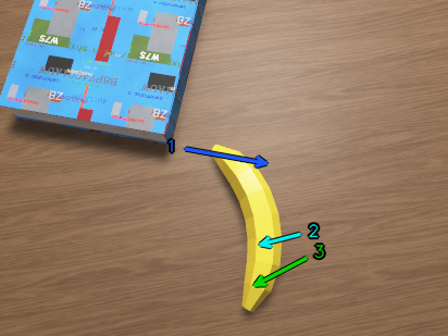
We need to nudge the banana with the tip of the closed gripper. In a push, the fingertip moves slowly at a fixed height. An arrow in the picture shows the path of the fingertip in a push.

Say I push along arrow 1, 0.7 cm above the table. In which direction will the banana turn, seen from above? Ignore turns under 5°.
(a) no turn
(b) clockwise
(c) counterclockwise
b
